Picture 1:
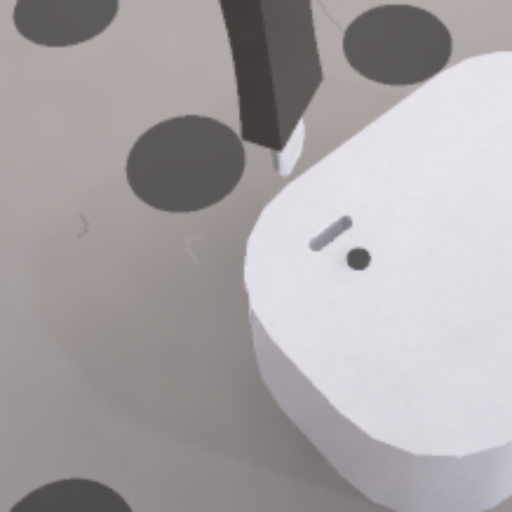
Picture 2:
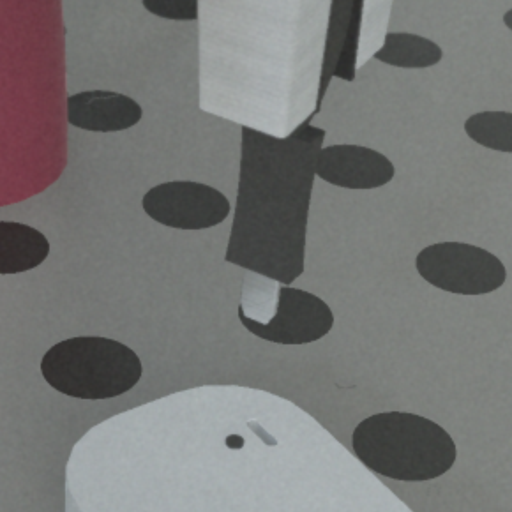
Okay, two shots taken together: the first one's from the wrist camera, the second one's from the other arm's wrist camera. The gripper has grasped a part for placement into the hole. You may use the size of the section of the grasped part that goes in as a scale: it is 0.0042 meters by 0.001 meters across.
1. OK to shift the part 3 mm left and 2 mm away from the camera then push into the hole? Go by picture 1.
Not yet. That move goes the wrong way. Tilt the part's tail end 2° right, pivoting on its leading end. Twist it 25° clockwise, as seen from its tail end. Shift the part 3 mm right and 2 mm away from the camera. Then slide it straight in.
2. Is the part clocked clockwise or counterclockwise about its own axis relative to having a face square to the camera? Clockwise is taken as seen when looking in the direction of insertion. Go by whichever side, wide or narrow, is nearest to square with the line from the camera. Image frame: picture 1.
clockwise
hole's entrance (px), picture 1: [330, 233]
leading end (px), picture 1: [291, 163]
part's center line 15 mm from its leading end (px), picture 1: [272, 27]
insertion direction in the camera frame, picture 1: [0.03, 0.71, 0.70]
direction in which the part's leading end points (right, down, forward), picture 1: [0.07, 0.73, 0.68]
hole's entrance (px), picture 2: [261, 432]
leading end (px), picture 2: [256, 318]
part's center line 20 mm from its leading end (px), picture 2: [280, 148]
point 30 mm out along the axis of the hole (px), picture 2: [292, 194]
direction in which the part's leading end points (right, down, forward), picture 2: [-0.10, 0.80, 0.59]
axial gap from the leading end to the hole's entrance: 13 mm
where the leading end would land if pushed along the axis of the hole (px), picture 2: [245, 413]
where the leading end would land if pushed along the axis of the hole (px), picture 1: [298, 254]
